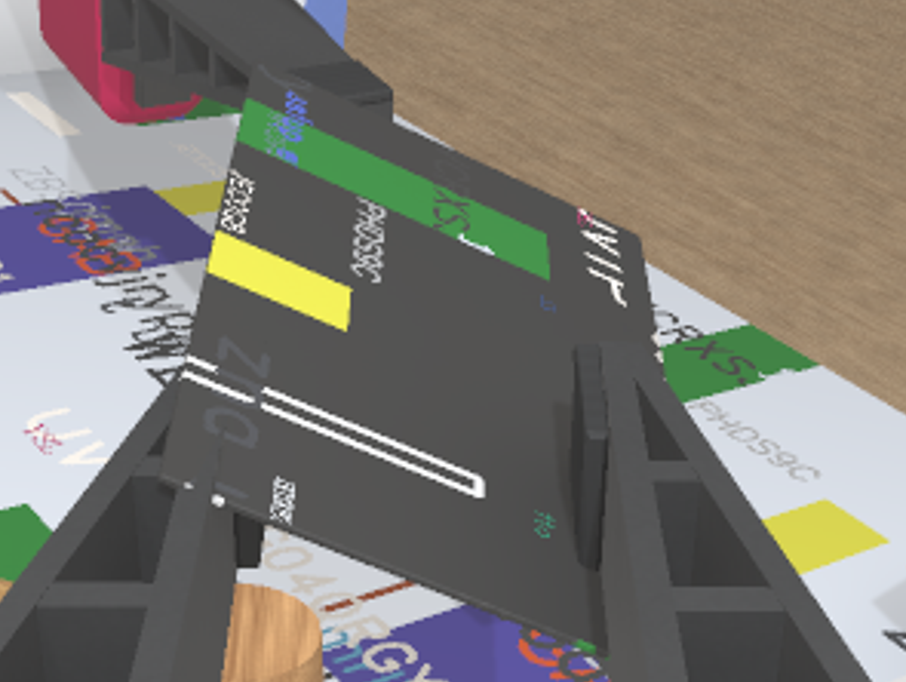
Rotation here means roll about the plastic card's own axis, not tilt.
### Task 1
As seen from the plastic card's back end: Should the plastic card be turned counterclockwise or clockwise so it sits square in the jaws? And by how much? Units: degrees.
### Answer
counterclockwise, 26°
